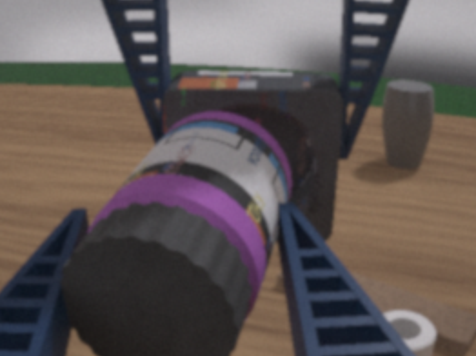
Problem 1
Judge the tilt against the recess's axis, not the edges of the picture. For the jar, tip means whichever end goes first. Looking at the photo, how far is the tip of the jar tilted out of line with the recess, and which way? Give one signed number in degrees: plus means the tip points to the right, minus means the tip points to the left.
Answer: 9.2°

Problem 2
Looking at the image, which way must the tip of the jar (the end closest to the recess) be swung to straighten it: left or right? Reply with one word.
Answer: left

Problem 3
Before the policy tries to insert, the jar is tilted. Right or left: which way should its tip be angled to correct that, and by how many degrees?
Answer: Left, 9.2 degrees

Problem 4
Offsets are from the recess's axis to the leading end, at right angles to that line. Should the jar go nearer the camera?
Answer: No

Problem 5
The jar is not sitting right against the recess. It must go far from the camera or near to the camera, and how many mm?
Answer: Far from the camera, by 10.0 mm.

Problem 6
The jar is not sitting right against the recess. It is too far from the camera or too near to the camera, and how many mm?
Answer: Too near to the camera, by 10.0 mm.

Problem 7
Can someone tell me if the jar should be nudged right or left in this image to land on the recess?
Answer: It should be nudged right.
